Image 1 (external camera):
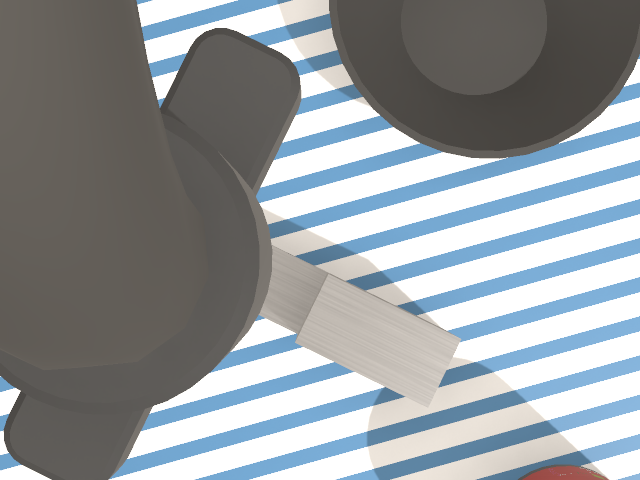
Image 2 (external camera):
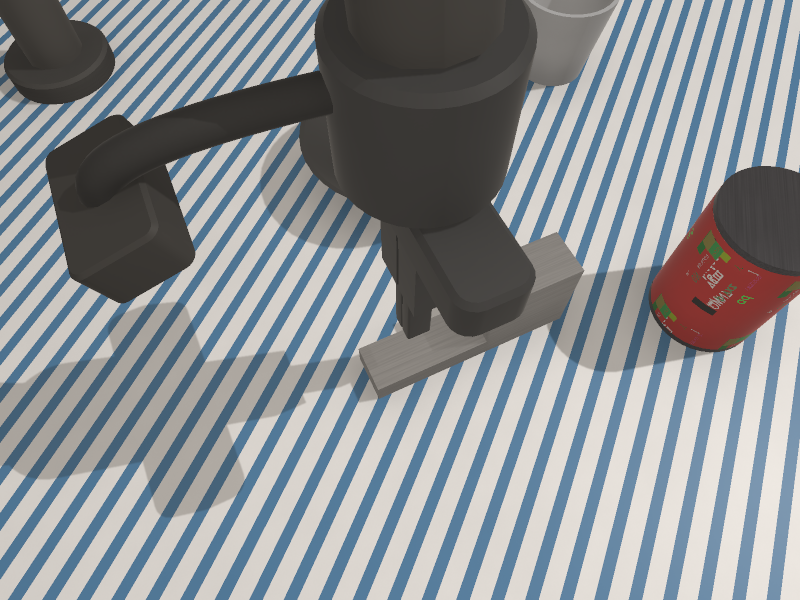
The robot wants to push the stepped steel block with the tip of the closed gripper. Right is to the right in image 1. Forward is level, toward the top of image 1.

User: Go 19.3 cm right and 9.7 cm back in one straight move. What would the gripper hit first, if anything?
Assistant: The stepped steel block
